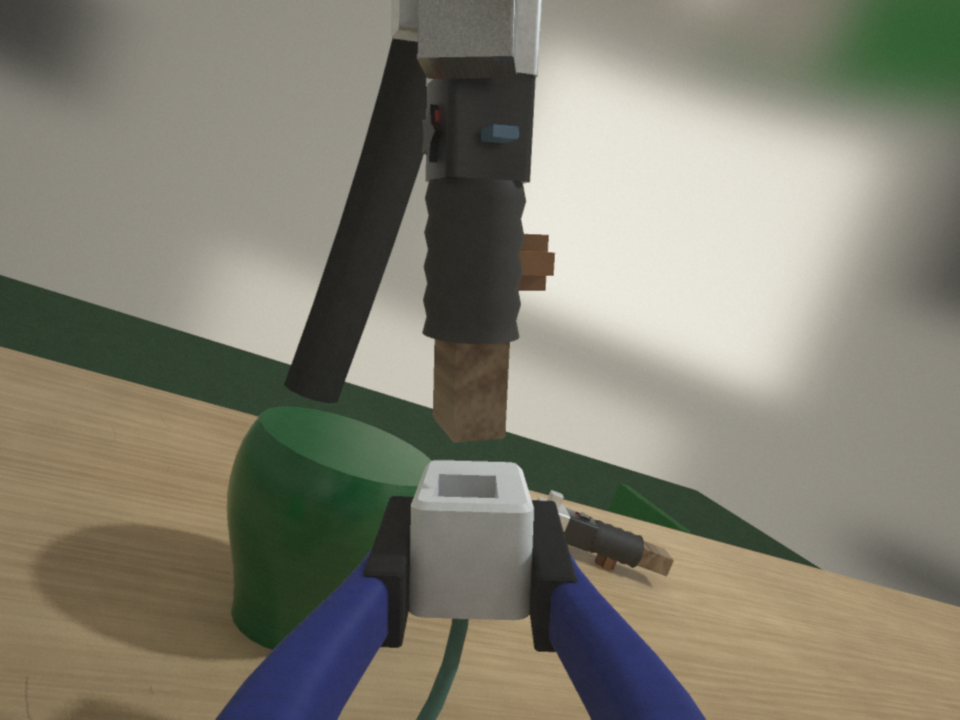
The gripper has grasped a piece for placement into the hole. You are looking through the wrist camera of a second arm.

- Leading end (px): [467, 428]
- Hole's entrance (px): [466, 485]
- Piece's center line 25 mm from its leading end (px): [471, 321]
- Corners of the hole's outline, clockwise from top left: [438, 474], [495, 475], [498, 498], [433, 496]
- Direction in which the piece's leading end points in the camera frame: [-0.04, 0.98, 0.21]
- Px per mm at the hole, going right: 4.5
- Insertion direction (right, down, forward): [-0.03, 1.00, 0.06]
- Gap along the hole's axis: 12.0 mm
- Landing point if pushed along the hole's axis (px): [465, 479]
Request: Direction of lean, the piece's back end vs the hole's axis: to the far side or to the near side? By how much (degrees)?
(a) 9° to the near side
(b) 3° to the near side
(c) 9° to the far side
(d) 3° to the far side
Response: a
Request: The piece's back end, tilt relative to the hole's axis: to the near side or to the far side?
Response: Near side
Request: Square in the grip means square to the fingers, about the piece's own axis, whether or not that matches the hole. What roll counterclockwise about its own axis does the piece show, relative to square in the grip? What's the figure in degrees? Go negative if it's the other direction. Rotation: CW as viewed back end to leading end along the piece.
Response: 26
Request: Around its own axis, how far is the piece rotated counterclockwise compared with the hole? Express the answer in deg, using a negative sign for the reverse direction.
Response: 19
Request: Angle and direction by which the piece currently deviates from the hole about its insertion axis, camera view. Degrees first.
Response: 19° counterclockwise
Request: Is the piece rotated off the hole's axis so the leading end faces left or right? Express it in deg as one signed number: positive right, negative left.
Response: 0
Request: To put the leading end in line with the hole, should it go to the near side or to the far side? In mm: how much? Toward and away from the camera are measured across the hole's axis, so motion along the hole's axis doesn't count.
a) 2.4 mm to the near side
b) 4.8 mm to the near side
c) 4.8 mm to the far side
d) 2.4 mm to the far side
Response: b
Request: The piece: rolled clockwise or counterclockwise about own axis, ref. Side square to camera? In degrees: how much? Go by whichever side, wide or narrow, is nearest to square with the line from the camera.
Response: 18° counterclockwise
